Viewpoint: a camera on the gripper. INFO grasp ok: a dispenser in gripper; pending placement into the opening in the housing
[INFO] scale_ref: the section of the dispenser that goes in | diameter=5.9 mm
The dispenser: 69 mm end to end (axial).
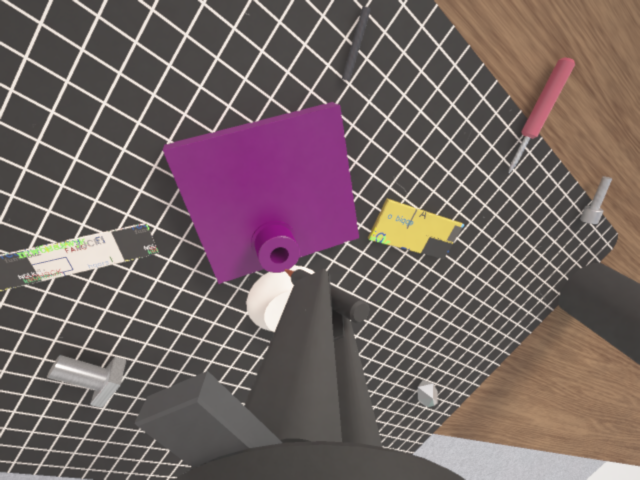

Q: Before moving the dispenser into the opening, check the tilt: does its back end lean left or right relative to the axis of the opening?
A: Right
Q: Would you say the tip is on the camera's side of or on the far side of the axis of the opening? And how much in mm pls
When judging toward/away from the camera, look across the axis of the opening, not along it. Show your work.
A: Tip at [285, 270], opening at [279, 255]
Gap along the axis ≈ 20.9 mm
Pushed straight in, it lands at [277, 251]
Its miss has a component of 4.4 px towards the camera
Scale that way ≈ 1.45 px/mm
Offset = 4.4 / 1.45 = 3.0 mm
Final answer: 3.0 mm to the camera's side
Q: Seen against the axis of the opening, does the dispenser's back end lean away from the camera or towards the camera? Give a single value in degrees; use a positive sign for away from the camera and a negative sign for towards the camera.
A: -12
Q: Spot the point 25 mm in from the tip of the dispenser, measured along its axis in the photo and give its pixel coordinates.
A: [306, 282]
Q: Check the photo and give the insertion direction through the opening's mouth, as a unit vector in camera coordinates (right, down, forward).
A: [-0.30, -0.45, 0.84]
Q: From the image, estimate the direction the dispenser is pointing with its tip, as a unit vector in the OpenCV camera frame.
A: [-0.49, -0.16, 0.85]
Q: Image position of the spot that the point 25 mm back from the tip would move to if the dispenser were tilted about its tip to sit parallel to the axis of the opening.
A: [296, 297]
